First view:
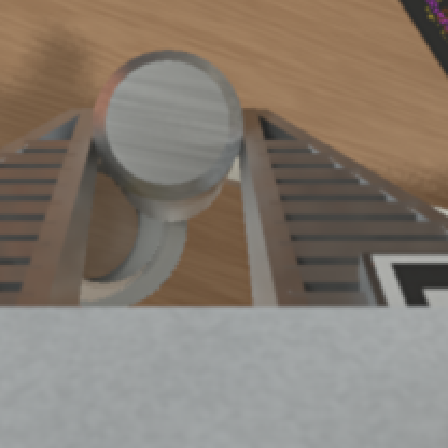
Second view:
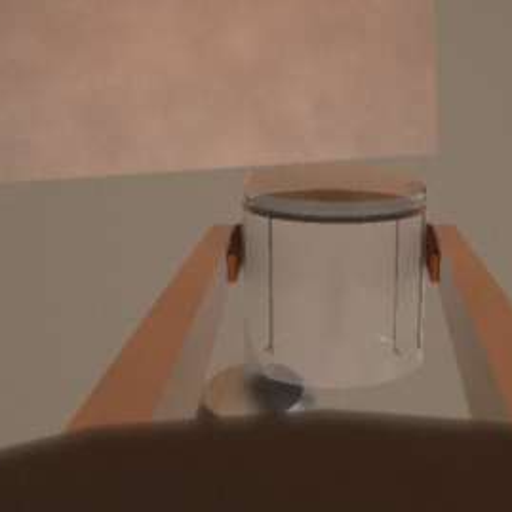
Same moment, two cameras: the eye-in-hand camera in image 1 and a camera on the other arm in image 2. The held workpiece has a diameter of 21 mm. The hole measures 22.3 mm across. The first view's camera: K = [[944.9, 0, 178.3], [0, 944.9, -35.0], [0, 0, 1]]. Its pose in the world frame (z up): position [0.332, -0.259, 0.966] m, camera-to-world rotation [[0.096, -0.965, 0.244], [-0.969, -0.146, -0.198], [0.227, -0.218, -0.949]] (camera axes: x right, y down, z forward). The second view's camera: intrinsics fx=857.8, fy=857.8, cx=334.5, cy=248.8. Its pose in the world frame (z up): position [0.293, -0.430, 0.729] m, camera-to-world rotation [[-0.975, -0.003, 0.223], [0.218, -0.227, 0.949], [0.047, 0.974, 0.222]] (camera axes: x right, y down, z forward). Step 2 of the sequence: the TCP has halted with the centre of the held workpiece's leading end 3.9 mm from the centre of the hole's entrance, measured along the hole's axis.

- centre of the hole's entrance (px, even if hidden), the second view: (332, 353)
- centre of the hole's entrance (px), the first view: (106, 221)
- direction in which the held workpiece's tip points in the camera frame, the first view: [0.00, 0.31, 0.95]
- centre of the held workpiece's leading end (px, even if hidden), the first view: (170, 165)
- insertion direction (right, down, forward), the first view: [-0.24, 0.28, 0.93]
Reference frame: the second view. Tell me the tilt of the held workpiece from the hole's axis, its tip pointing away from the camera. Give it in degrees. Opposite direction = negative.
-13
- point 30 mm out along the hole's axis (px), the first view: (137, 216)
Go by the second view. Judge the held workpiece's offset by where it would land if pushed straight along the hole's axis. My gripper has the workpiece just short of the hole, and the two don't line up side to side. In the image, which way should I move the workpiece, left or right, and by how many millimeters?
Right, 14 mm
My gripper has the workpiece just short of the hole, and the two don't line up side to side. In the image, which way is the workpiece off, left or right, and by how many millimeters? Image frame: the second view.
Left, 14 mm
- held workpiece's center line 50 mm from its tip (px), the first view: (168, 127)
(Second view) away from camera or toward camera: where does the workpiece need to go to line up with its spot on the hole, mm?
away from camera, 7 mm
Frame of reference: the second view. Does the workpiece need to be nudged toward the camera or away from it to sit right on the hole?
Away from it
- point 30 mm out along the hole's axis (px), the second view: (330, 505)
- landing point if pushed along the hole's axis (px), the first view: (166, 167)
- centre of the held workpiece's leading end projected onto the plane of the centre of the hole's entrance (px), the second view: (253, 369)
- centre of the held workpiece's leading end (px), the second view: (253, 390)
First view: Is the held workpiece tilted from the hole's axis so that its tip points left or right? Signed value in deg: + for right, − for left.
+14
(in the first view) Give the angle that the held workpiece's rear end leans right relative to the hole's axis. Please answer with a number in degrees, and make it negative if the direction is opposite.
-14
